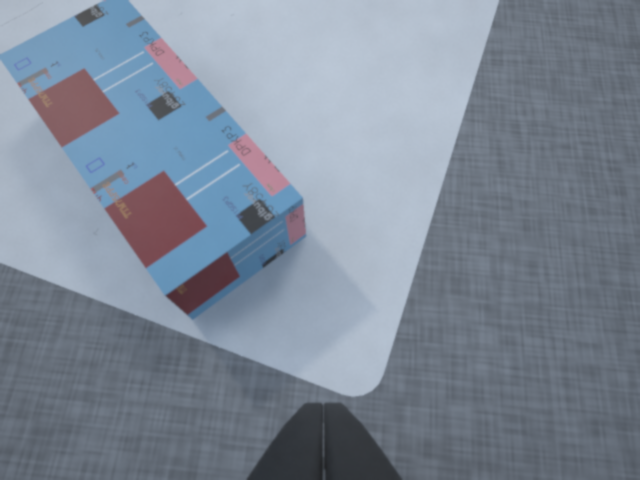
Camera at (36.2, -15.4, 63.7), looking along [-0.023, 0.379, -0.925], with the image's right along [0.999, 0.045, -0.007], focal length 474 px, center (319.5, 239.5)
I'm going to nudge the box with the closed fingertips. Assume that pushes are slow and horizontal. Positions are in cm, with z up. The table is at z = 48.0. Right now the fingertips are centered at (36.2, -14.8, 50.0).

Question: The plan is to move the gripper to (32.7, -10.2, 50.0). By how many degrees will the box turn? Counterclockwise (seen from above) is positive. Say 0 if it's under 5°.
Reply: 0

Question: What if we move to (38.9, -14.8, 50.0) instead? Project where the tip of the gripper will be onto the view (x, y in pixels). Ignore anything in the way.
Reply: (422, 414)

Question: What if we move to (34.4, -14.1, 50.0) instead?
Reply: (261, 380)

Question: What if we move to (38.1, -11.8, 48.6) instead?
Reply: (387, 316)
